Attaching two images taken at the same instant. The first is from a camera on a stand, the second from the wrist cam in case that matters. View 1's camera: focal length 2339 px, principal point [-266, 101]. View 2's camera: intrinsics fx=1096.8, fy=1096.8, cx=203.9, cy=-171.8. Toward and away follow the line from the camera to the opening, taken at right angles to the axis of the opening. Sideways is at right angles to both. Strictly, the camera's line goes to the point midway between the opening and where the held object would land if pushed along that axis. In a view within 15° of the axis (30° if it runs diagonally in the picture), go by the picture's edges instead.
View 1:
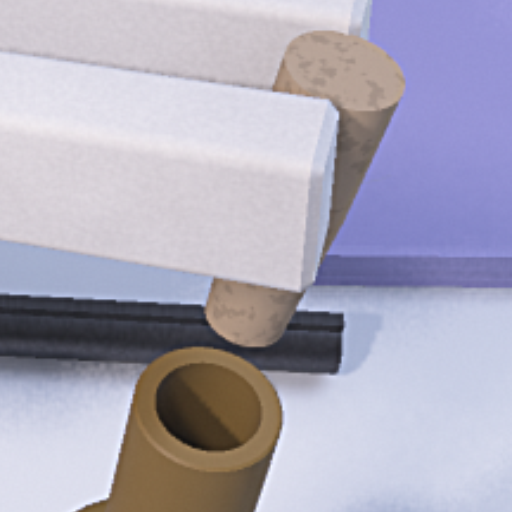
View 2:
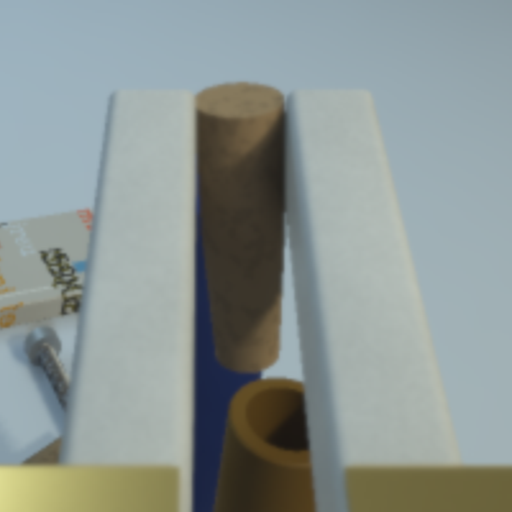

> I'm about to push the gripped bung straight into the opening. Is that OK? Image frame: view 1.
Not yet. Tilt the gripped bung's top 4° to the left and 9° toward the viewer, pivoting on its tip. Shift the gripped bung 0.13 cm to the left and 0.78 cm toward the viewer. Then push it straight in.
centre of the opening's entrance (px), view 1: [208, 406]
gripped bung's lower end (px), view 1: [244, 317]
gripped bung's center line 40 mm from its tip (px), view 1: [339, 84]
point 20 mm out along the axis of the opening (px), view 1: [234, 315]
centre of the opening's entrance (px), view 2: [287, 418]
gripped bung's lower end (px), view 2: [247, 352]
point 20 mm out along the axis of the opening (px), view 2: [305, 308]
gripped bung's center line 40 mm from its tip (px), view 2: [239, 113]
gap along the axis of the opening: 1.01 cm
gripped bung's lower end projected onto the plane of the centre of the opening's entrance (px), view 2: [239, 407]
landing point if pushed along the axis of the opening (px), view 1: [231, 362]

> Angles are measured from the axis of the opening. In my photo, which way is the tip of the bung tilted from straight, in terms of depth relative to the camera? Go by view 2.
Toward the camera
